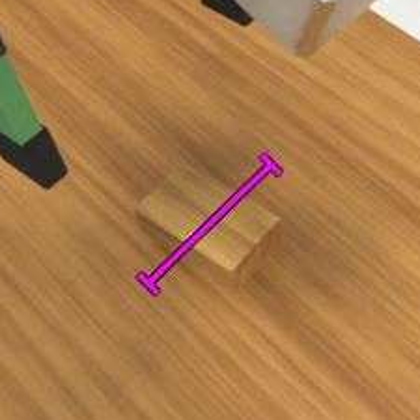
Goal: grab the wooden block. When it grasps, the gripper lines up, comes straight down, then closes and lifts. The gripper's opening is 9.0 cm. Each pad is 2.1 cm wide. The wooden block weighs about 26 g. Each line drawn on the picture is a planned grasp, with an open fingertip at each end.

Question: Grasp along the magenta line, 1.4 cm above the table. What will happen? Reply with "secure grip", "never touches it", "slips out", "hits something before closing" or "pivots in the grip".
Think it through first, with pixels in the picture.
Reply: Open fingertips: [148, 283] and [271, 164]
Way in: clear.
The fingers overlap it by 0.4 cm from their tips.
Width at the pads: 3.6 cm
Once gripped, the pads press on it head-on.
Weight: about 26 g
Center of mass: [209, 225], 0.3 cm horizontally from the middle of where it's gripped
The pads can hold that.
Answer: secure grip
